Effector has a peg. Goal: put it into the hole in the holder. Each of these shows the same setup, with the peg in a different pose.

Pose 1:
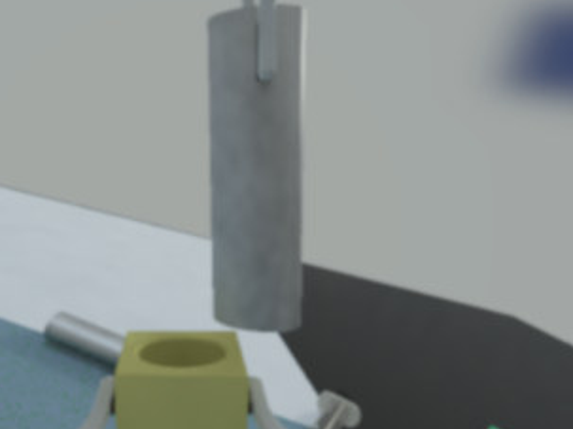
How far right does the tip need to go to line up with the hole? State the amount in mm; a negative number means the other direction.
-27
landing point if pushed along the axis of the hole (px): (254, 349)
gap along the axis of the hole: 12 mm

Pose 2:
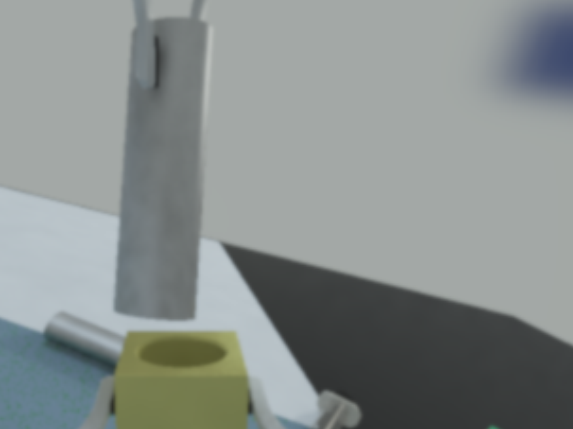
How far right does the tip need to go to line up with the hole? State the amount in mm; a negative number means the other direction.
10
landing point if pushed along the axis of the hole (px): (154, 350)
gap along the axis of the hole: 14 mm

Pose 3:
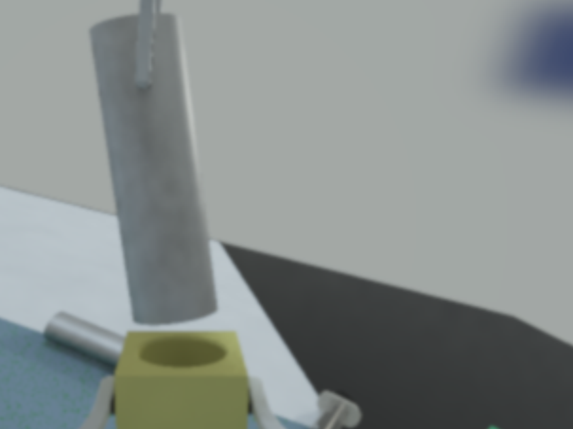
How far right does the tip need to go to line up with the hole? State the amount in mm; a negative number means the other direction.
2
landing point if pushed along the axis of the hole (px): (175, 344)
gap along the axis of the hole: 12 mm

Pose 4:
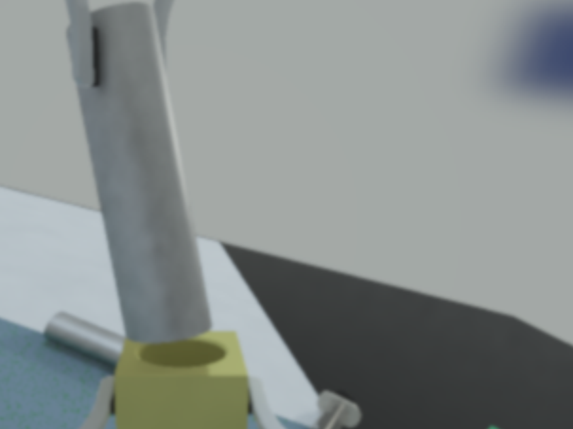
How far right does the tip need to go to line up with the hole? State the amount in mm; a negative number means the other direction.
5
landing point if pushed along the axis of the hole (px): (168, 364)
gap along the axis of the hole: 13 mm

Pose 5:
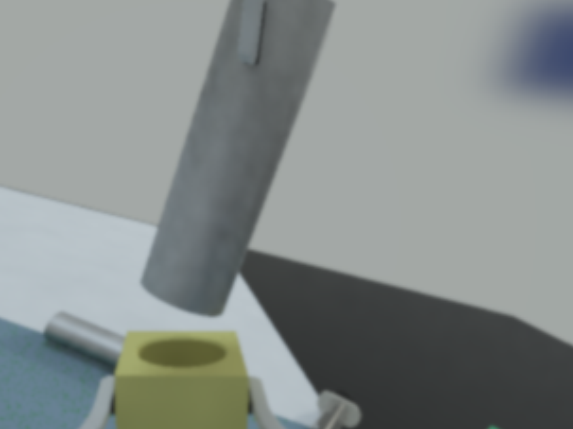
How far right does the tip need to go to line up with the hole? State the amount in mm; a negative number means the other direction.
0
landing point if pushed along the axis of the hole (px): (181, 350)
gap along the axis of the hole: 21 mm

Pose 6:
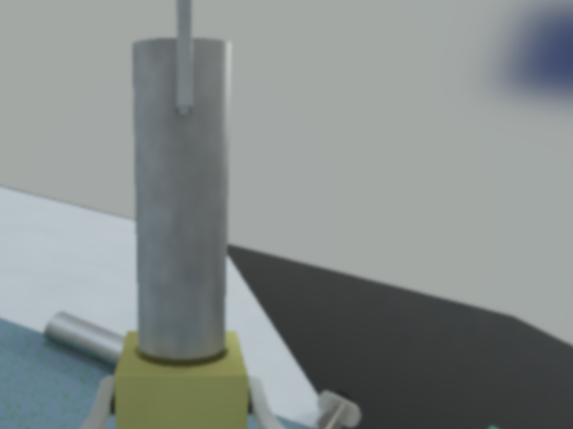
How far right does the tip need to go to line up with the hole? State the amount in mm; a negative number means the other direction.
0
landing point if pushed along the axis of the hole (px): (181, 350)
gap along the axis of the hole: 2 mm

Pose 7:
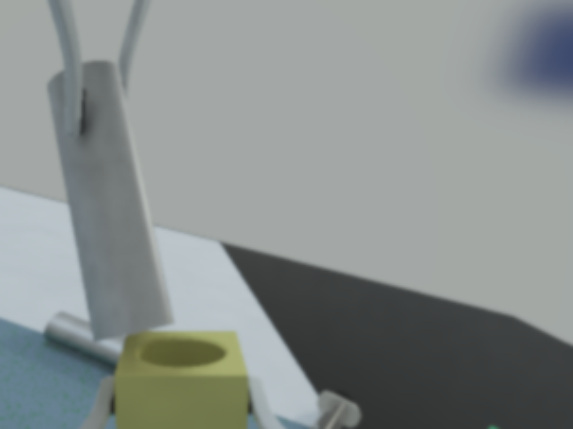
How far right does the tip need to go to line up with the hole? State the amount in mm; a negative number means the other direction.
18
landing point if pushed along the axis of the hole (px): (134, 348)
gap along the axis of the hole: 6 mm

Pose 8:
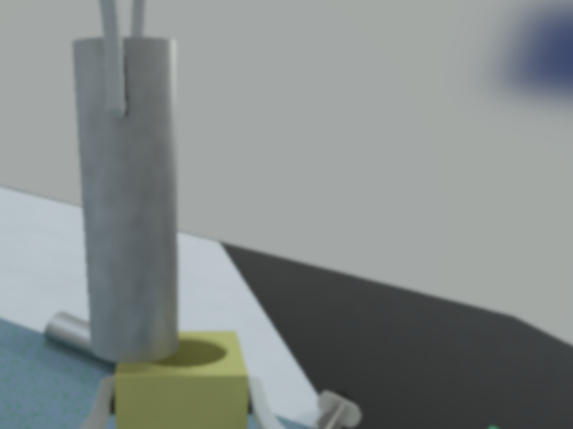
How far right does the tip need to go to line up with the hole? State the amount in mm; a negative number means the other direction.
17
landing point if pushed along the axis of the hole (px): (135, 351)
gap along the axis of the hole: 2 mm
